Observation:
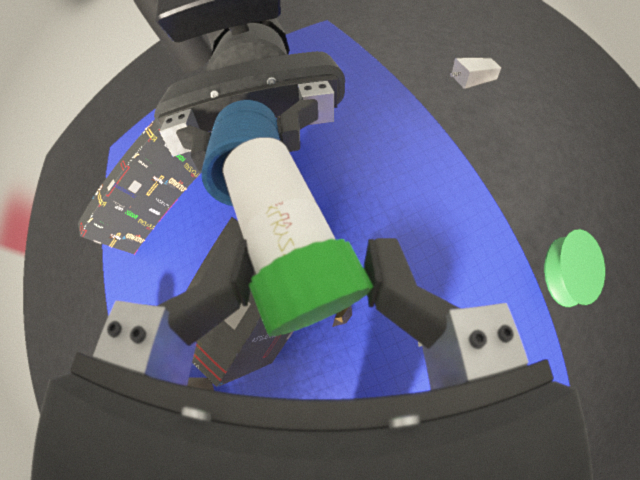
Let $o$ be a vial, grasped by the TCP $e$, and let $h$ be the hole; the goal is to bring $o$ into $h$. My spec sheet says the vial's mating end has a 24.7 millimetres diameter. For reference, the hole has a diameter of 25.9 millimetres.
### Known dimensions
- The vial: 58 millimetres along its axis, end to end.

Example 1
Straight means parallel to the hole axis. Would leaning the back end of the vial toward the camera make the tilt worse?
No
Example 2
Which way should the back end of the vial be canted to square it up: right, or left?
It should be canted left.
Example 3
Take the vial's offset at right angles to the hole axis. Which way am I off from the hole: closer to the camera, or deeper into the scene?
Closer to the camera.
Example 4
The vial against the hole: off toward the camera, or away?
toward the camera
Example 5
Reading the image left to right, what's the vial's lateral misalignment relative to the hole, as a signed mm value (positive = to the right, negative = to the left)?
+5.0 mm
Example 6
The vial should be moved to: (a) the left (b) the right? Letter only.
a
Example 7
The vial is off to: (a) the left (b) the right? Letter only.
b
